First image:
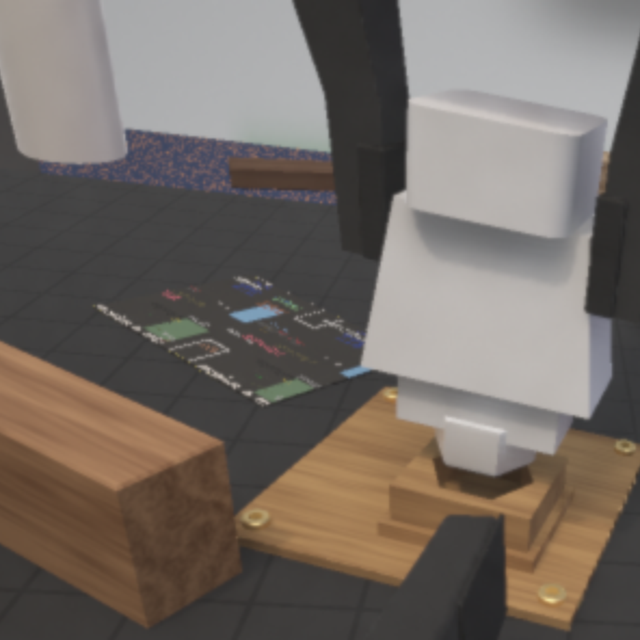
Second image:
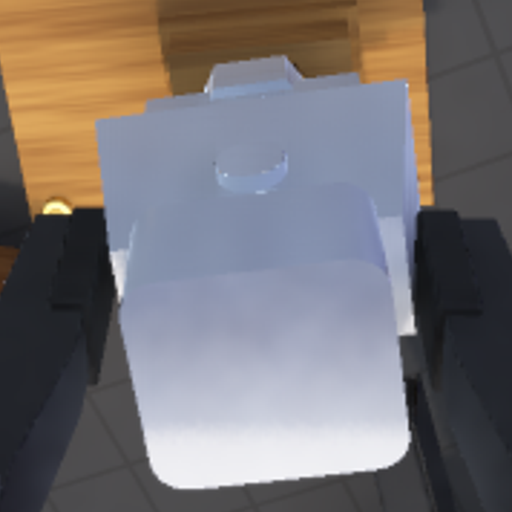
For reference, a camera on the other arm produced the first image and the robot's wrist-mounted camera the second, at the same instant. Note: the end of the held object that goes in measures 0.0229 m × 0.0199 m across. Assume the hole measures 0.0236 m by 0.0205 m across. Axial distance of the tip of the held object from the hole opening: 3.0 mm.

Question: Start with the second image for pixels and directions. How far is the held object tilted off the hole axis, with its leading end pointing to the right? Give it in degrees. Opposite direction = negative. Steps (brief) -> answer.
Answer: Leading end at [257, 111]
50 mm back along its center line: [263, 282]
If it were straight, that would be at [255, 292]
The difference has a component of 8.2 px to the right
At about 7.76 px/mm, that's 8.2 / 7.76 = 1.1 mm
Its back end leans asin(1.1 / 50) = 1° that way, so its leading end points to the left
Final answer: -1
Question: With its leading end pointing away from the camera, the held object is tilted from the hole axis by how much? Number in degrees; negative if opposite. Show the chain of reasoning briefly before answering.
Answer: If it were straight, the held object would be seen about 28° from end-on
It's seen about 26° from end-on
Its back end leans 28 - 26 = 2° nearer to the camera, so its leading end points further from the camera
Final answer: +2
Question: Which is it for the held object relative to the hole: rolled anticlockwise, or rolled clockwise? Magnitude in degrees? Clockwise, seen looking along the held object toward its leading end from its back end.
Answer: 2° anticlockwise
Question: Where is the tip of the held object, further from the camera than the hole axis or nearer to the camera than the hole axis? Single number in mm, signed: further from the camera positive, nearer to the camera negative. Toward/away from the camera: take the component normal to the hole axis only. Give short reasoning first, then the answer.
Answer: The second image: leading end at [257, 111], hole at [265, 119]
The first image: leading end at [484, 451], hole at [482, 470]
Let g be the gap along the axis, d the offset away from the second image's camera, and s the offset to the right in the second image
s ≈ -1.4 mm
In the second image it looks -1.4 mm out along the axis: 0.47 g + 0.88 d + 0.01 s = -1.4
In the first image it looks 4.3 mm out along the axis: 0.86 g - 0.47 d - 0.22 s = 4.3
Solving: g = 2.9 mm, d = -3.1 mm
Final answer: -3.1
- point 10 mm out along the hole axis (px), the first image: [484, 430]
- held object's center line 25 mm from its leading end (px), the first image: [493, 344]
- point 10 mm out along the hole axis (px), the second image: [265, 148]
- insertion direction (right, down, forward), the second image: [0.04, -0.39, 0.92]
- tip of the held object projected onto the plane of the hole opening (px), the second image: [257, 103]
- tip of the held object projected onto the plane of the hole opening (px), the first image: [483, 462]
